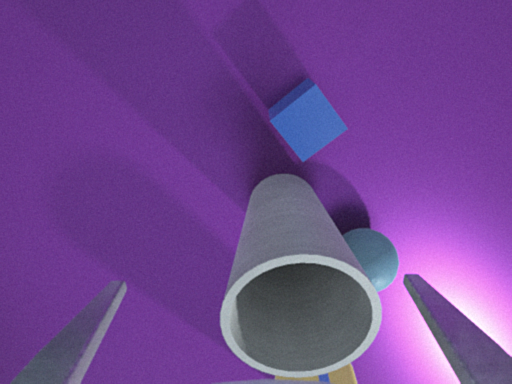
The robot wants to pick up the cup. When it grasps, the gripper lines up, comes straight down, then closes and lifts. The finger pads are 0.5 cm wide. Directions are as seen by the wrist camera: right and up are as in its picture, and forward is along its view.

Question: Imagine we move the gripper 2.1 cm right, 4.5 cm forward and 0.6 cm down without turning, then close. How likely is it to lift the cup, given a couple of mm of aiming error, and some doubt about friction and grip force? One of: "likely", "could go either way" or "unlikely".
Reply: likely

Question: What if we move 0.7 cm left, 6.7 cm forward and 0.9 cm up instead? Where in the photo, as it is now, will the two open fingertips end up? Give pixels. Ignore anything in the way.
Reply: [161, 233] and [335, 229]
